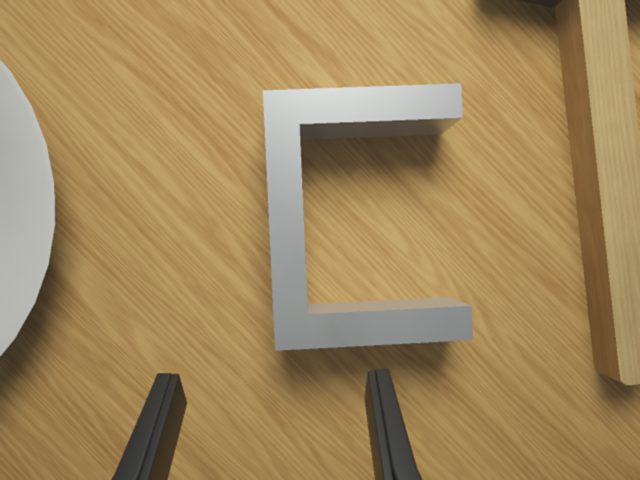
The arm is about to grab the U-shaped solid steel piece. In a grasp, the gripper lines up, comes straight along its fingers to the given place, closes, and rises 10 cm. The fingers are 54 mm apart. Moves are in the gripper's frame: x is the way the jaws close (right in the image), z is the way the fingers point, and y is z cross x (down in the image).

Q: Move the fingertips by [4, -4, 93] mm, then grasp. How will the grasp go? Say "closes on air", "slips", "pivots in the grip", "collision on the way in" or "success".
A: success
